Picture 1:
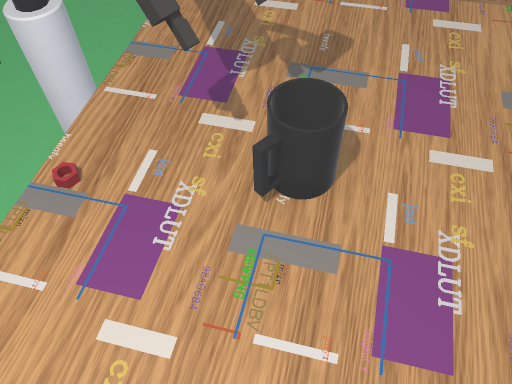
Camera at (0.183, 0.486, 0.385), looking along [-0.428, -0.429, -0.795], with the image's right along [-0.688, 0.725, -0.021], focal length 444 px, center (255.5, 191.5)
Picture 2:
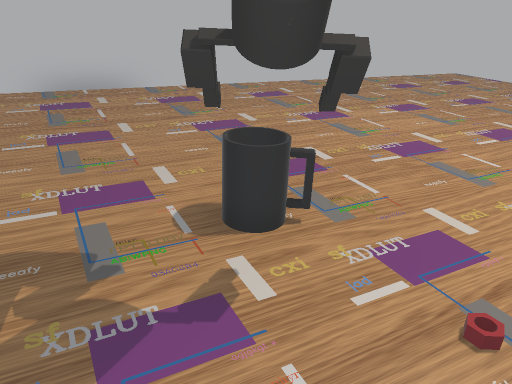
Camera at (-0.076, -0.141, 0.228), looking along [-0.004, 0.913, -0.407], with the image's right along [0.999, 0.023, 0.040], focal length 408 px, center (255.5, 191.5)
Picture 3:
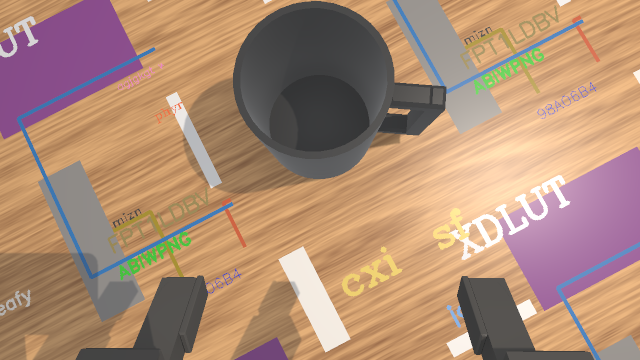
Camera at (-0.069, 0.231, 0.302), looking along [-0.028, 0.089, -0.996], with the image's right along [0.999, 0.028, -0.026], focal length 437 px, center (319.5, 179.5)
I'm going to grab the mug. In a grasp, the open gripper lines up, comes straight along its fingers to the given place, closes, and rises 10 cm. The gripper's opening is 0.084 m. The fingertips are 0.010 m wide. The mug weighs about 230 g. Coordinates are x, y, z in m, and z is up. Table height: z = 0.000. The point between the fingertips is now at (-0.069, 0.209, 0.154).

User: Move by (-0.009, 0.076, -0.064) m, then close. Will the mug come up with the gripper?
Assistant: Yes.

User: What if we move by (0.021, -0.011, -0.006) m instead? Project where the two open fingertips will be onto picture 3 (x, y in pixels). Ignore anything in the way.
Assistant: (269, 315) and (514, 316)

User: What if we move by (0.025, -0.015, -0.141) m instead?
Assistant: (304, 277) and (433, 278)

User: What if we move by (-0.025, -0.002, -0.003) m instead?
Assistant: (137, 286) and (383, 287)

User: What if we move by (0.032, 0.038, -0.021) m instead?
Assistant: (308, 181) and (526, 180)
